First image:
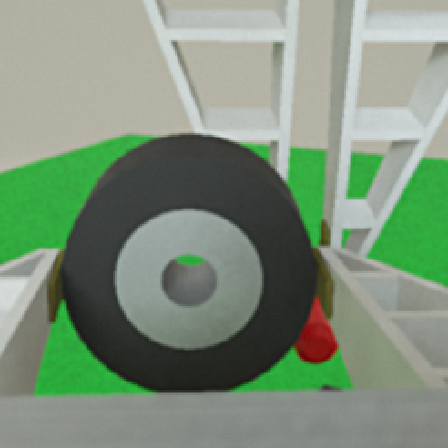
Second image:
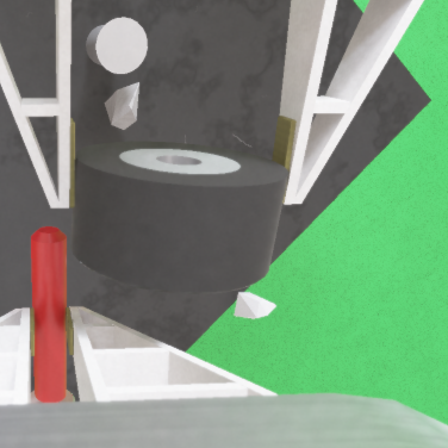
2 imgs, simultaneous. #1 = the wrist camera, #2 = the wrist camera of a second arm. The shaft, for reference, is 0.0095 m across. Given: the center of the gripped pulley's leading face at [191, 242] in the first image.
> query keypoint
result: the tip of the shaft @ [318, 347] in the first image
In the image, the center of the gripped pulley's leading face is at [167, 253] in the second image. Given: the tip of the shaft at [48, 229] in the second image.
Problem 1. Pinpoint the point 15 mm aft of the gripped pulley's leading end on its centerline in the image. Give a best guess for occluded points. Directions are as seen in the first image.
[189, 268]

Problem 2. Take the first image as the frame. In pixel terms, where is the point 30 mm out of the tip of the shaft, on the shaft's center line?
[347, 421]

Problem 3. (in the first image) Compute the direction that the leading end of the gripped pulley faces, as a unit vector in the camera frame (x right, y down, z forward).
[0.00, -0.25, 0.97]

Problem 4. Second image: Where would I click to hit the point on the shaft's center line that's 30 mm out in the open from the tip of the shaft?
[47, 114]

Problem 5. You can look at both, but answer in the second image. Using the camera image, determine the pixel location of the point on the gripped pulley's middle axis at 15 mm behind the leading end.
[175, 189]

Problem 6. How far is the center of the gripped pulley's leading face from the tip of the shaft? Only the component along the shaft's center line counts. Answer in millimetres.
1.9 mm

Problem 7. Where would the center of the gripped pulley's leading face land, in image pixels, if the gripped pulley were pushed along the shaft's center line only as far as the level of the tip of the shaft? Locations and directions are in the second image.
[166, 261]

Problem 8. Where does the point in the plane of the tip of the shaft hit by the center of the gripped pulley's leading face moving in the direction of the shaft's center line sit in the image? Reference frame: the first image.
[191, 239]

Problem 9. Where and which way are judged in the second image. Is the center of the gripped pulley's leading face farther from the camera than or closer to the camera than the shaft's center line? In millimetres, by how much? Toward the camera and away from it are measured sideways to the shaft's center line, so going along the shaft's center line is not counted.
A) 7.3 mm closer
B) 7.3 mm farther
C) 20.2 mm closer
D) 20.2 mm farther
C

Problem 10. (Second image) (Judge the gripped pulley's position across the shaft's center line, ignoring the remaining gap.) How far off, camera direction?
20.2 mm too close to the camera.

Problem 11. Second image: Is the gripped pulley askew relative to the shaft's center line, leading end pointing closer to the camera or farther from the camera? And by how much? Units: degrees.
0.5 deg closer

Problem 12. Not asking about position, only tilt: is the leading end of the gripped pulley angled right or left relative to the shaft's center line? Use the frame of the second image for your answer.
Left

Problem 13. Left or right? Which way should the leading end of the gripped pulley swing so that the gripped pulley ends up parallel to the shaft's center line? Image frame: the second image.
Right
